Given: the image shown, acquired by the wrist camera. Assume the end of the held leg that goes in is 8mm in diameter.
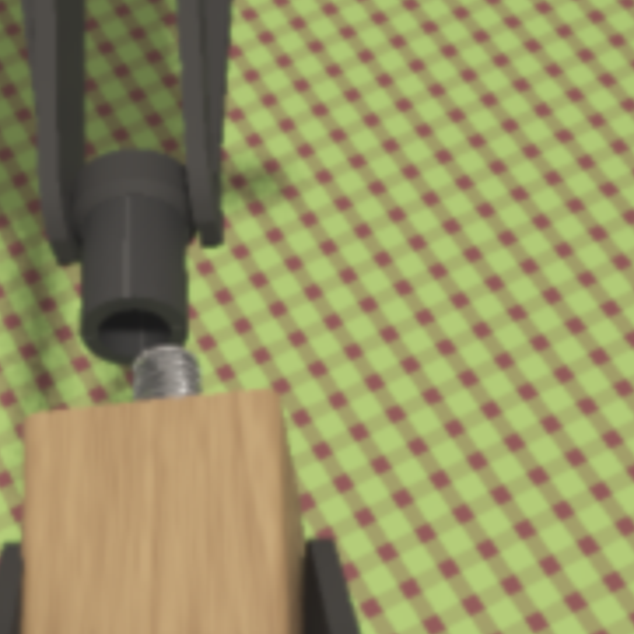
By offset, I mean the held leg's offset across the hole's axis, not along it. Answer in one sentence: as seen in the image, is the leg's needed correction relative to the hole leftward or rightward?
Its needed correction is leftward.
